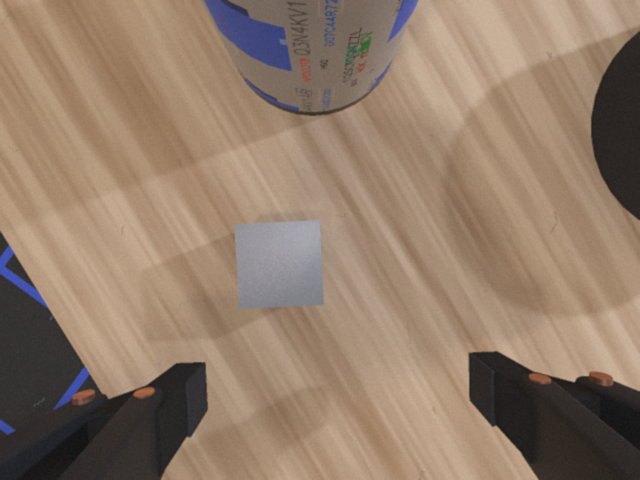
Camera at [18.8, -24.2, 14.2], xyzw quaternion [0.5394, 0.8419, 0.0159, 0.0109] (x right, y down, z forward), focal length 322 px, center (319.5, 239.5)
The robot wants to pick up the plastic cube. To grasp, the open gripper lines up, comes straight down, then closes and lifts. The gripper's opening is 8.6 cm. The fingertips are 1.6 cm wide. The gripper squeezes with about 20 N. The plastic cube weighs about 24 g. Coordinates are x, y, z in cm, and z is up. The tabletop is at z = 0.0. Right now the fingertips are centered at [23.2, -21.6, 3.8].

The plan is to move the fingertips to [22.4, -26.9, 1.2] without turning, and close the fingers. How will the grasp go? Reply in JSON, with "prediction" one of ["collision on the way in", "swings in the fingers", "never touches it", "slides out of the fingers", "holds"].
{"prediction": "holds"}

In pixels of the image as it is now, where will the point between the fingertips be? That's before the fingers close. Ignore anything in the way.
[223, 280]
